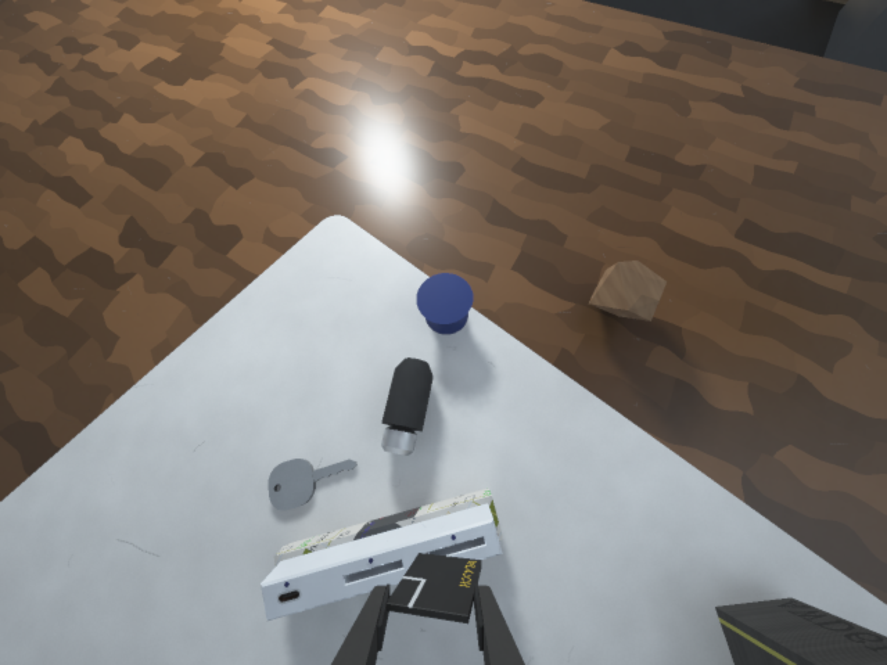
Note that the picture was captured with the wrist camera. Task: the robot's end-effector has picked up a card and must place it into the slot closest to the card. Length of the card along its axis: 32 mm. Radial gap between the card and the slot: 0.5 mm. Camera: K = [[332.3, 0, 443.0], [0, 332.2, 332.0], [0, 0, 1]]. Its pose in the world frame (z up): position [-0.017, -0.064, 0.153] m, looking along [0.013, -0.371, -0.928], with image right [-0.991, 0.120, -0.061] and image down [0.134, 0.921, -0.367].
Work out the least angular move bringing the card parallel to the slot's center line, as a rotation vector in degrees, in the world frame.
[-4, -12, 3]
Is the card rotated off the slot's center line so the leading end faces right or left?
right
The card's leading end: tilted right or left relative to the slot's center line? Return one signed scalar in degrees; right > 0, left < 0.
13
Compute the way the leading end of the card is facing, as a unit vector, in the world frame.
[-0.19, -0.16, -0.97]
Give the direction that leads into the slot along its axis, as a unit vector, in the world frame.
[0.03, -0.24, -0.97]
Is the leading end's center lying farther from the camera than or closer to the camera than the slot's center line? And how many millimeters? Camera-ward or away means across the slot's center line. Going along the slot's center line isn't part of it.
closer, 5.4 mm
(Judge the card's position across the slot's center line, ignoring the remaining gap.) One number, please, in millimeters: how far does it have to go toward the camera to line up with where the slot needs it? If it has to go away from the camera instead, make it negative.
-5.4 mm
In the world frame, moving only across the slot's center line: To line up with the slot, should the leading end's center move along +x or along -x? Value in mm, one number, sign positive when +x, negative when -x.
-2.4
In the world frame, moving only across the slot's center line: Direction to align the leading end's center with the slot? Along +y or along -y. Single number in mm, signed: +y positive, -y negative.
5.5
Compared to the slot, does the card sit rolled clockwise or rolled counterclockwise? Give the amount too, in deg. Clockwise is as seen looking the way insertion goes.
clockwise, 15°
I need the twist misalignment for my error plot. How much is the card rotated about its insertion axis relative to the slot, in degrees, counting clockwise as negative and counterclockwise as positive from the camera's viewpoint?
-15°
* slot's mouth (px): (456, 548)
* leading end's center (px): (449, 559)
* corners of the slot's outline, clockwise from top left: (427, 553), (483, 537), (485, 544), (428, 560)
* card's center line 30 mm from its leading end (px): (427, 608)
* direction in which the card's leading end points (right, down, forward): [0.23, 0.18, 0.96]
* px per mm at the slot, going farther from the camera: 2.5
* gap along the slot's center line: 18.8 mm
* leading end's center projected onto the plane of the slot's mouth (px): (448, 535)
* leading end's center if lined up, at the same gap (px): (458, 574)
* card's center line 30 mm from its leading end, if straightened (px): (451, 616)
